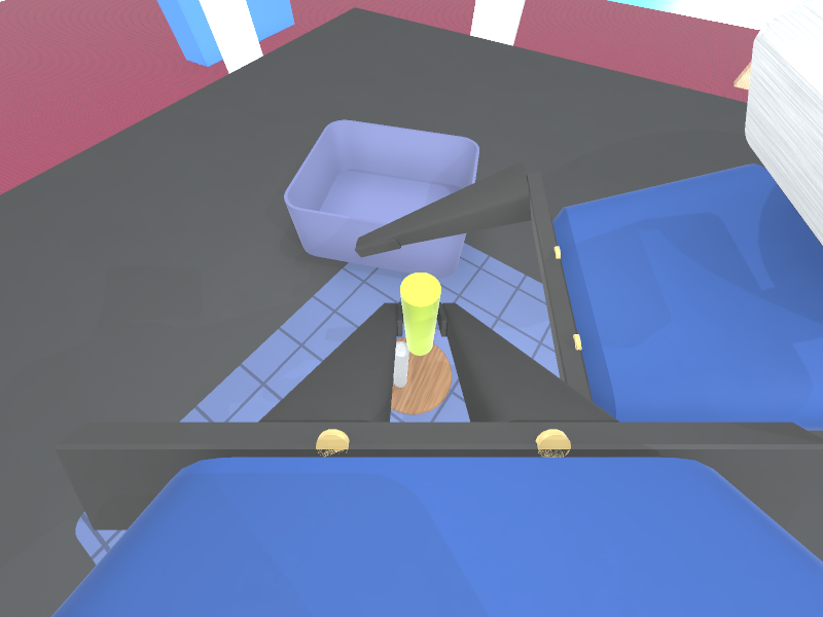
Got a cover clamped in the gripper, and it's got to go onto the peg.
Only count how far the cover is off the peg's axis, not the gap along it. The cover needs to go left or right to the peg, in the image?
Left
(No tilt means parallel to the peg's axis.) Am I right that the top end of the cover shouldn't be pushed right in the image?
No
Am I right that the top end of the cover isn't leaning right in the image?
Yes
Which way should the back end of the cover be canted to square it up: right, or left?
It should be canted right.
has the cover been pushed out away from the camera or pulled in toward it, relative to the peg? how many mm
pushed out away from the camera, 3.1 mm
